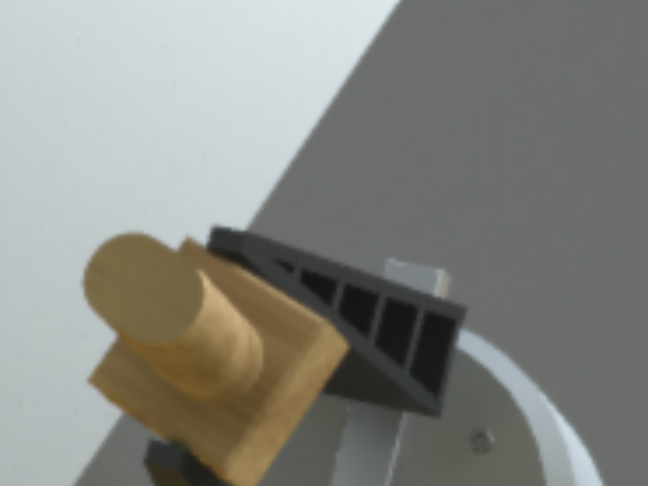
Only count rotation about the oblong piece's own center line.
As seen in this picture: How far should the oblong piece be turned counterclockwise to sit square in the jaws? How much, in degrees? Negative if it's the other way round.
19.2

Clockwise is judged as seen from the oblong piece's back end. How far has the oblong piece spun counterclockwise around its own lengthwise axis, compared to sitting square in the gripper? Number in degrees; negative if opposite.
19.2

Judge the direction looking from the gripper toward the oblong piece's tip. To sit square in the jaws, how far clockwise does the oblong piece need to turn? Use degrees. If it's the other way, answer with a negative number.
19.2
